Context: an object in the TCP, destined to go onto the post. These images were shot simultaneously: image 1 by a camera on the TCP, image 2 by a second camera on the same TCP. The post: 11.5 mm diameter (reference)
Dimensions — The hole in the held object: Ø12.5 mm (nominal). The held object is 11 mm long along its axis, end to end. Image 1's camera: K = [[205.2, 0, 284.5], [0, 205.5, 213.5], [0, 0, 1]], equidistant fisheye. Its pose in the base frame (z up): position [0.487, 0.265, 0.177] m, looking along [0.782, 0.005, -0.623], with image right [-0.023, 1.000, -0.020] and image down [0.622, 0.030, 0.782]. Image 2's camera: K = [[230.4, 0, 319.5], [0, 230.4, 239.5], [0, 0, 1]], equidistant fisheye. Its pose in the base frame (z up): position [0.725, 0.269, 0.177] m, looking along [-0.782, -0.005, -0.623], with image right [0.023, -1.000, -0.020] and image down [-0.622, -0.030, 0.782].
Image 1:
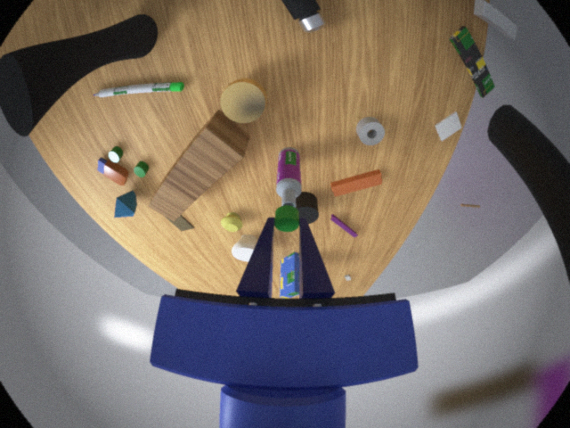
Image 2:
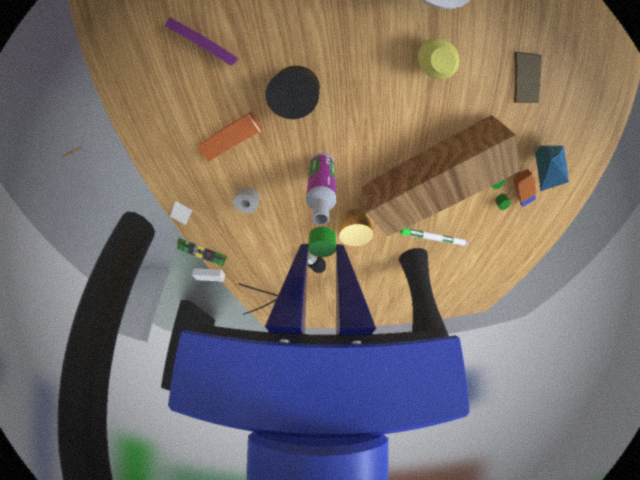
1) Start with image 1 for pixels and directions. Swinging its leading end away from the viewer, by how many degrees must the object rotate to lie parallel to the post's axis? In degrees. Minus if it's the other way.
0
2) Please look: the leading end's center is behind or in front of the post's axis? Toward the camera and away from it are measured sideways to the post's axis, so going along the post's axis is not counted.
in front
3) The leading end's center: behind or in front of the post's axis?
in front
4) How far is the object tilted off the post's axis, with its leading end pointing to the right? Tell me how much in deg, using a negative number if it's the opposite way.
0
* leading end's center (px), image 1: [287, 212]
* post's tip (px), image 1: [288, 206]
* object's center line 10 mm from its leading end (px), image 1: [286, 223]
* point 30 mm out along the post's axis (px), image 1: [288, 238]
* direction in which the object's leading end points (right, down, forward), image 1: [0.02, -0.78, 0.62]
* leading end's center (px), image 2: [322, 235]
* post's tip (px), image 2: [320, 219]
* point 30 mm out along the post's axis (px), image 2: [319, 255]
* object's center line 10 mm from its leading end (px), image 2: [322, 247]
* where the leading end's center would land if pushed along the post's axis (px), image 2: [322, 223]
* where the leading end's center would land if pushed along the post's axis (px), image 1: [287, 202]
